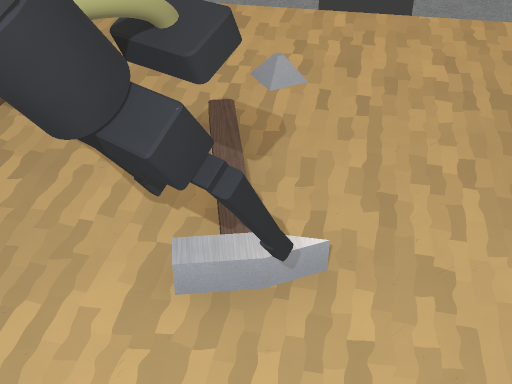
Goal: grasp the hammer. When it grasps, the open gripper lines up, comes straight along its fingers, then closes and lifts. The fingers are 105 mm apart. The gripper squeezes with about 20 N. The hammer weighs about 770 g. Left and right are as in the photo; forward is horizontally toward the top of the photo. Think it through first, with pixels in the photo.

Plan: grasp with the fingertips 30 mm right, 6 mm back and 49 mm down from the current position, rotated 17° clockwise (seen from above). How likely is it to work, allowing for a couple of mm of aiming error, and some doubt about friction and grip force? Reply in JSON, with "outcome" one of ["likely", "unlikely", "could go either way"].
Open fingertips: (221, 237) and (302, 317)
Their height above the table: 18 mm
Way in: a finger hits the hammer at (221, 231).
Answer: {"outcome": "unlikely"}
